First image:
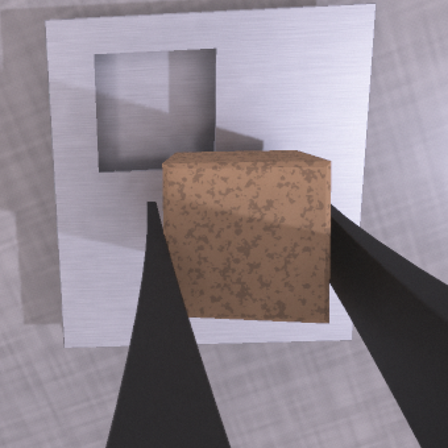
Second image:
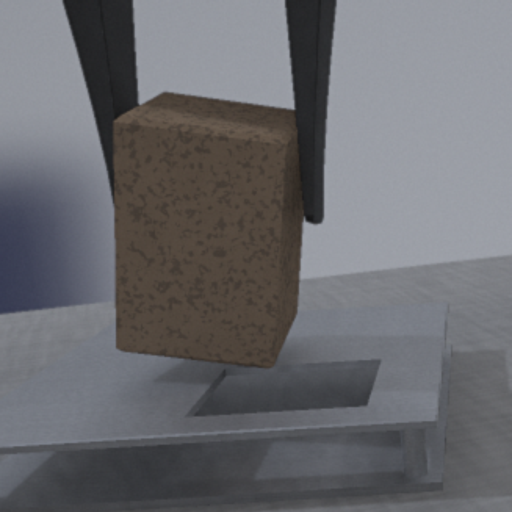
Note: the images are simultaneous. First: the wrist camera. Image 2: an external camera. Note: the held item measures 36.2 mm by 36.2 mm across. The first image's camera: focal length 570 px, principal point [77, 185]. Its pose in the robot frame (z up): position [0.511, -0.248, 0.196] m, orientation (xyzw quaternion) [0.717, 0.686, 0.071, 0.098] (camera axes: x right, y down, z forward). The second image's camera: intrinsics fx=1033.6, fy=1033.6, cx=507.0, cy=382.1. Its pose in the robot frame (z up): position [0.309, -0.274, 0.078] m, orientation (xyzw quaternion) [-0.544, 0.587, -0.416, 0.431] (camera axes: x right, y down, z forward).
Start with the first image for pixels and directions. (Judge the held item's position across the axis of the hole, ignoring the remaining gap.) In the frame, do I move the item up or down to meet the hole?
up
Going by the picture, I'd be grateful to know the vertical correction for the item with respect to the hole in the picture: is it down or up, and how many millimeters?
Up, 29.5 mm
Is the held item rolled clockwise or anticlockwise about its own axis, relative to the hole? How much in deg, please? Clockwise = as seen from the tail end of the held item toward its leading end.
0.0°
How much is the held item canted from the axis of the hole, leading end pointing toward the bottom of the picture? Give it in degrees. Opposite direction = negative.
7.3
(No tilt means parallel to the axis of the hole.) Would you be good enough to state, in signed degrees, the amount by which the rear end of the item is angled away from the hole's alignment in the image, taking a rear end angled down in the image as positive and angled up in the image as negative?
-7.3°
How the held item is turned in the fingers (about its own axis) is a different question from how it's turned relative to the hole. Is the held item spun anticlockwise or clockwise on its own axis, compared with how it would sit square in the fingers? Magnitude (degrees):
0.8° clockwise
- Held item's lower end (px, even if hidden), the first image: [234, 208]
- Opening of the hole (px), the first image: [155, 112]
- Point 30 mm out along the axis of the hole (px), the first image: [167, 125]
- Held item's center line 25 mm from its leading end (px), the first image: [238, 221]
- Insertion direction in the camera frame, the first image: [0.03, -0.24, 0.97]
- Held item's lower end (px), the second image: [212, 333]
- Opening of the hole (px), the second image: [290, 385]
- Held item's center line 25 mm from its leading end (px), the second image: [215, 237]
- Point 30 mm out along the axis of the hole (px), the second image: [275, 252]
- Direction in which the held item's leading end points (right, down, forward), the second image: [-0.14, 0.90, 0.40]
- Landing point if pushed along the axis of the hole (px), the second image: [216, 357]
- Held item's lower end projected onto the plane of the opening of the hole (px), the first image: [230, 203]
